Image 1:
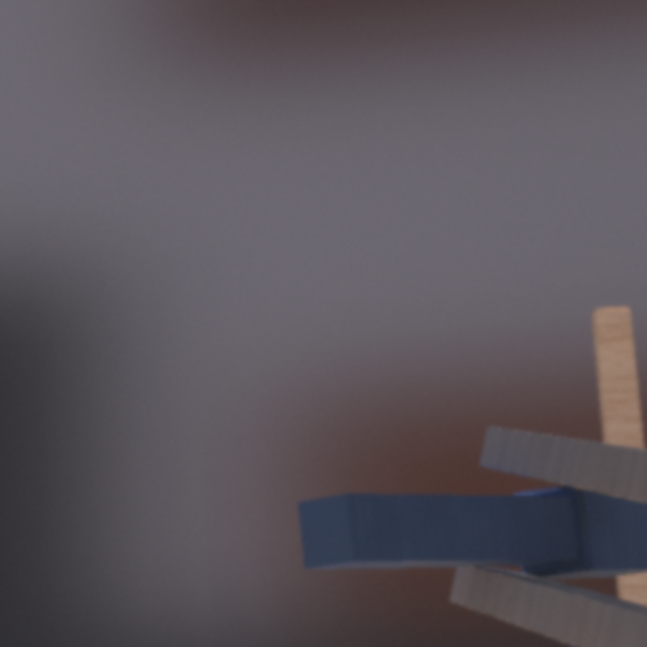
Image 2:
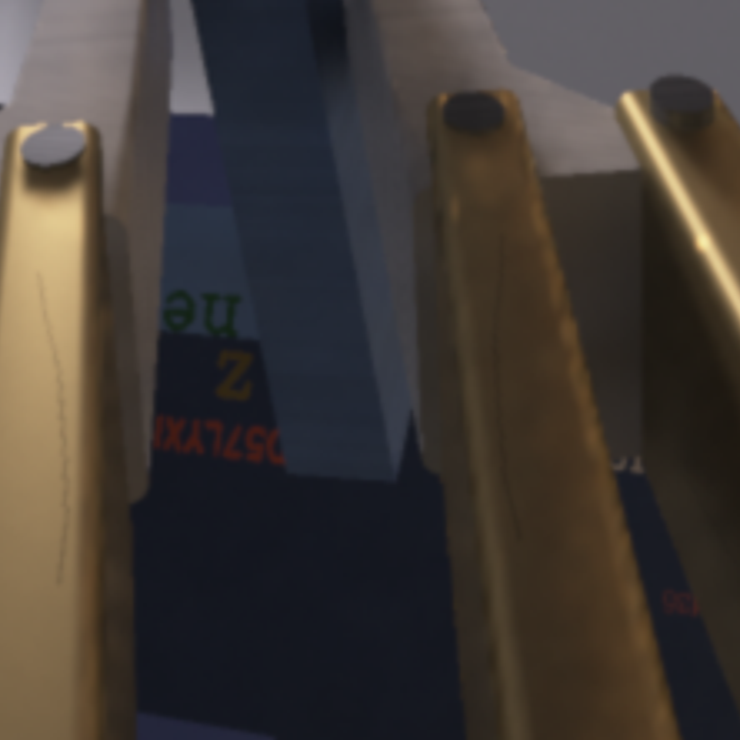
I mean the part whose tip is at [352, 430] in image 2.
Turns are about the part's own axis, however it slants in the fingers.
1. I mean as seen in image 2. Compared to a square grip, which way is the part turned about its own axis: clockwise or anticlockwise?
clockwise
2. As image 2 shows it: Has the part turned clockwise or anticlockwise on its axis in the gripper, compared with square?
clockwise
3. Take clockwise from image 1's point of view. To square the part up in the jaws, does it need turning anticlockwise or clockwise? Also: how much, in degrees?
18° clockwise
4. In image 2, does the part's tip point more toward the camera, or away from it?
away
